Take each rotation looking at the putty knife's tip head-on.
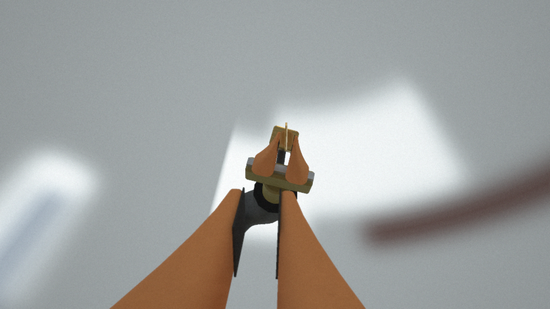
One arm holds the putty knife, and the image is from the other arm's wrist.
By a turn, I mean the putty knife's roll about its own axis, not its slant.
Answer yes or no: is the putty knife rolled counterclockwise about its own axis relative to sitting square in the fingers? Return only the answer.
yes
